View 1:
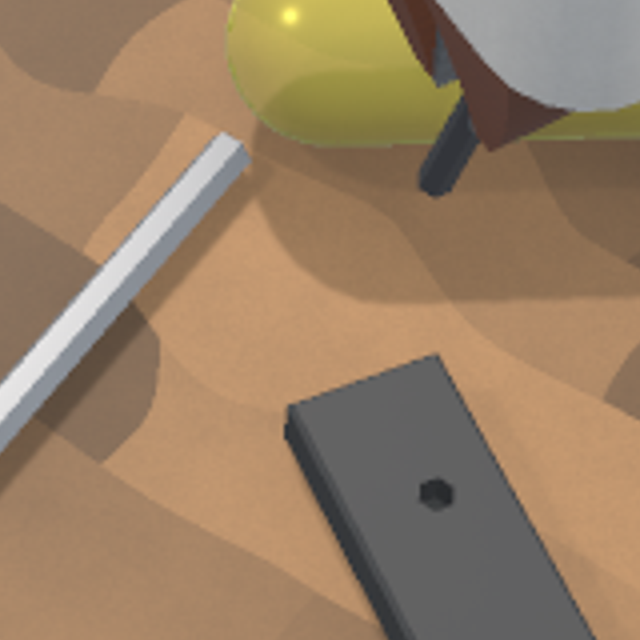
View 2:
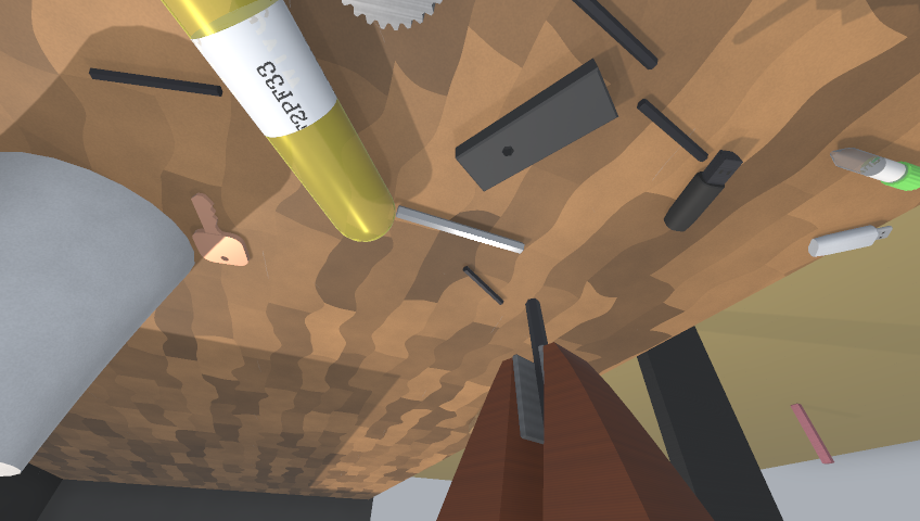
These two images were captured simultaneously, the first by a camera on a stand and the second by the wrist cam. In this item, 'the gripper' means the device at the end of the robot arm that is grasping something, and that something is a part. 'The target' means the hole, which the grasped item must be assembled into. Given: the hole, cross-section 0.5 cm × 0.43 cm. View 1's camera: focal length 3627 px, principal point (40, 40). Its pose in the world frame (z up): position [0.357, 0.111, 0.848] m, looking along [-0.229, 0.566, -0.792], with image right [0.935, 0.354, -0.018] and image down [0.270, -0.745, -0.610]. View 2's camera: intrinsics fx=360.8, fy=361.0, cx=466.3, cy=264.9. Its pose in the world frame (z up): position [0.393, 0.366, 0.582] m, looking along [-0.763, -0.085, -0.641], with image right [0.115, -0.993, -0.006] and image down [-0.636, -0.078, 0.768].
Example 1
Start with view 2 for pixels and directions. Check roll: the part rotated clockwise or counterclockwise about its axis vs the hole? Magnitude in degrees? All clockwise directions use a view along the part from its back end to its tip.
Unclear from this view: probably between 6° clockwise and 22° counterclockwise. A closer look or another angle would help.
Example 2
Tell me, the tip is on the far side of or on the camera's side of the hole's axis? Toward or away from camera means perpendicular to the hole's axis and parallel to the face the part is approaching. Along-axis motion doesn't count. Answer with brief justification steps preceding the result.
View 2: tip at (532, 302), hole at (507, 151)
View 1: tip at (432, 184), hole at (436, 494)
Let g be the gap along the axis, d the offset away from view 2's camera, and s the offset to the right in view 2
s ≈ 1.7 mm
In view 2 it looks 41.9 mm out along the axis: 0.55 g + 0.84 d - 0.01 s = 41.9
In view 1 it looks -4.9 mm across the axis (right is positive): -0.99 d + 0.14 s = -4.9
Solving: g = 68.3 mm, d = 5.2 mm
=> far side
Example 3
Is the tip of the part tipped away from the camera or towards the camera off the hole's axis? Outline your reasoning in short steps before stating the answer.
Tip at (532, 302)
10 mm back along its center line: (536, 328)
If it were straight, that would be at (536, 333)
The difference has a component of 4.5 px towards the camera
At about 1.87 px/mm, that's 4.5 / 1.87 = 2.4 mm
Its back end leans asin(2.4 / 10) = 14° that way, so its tip points away from the camera
=> away
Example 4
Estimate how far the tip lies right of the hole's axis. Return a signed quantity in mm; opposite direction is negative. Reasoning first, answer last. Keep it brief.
Tip at (532, 302), hole at (507, 151)
Gap along the axis ≈ 68.9 mm
Pushed straight in, it lands at (513, 161)
Its miss has a component of 4.3 px right
Scale that way ≈ 2.52 px/mm
Offset = 4.3 / 2.52 = 1.7 mm
=> 1.7
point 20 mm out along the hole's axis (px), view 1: (448, 409)
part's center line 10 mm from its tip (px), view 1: (461, 134)
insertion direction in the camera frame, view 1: [0.02, 0.61, 0.79]
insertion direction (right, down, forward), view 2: [0.01, -0.77, 0.64]
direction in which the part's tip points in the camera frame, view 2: [0.03, -0.59, 0.81]
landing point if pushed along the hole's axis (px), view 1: (395, 505)
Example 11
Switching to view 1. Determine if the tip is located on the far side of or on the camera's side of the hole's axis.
camera's side
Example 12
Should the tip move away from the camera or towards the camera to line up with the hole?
away
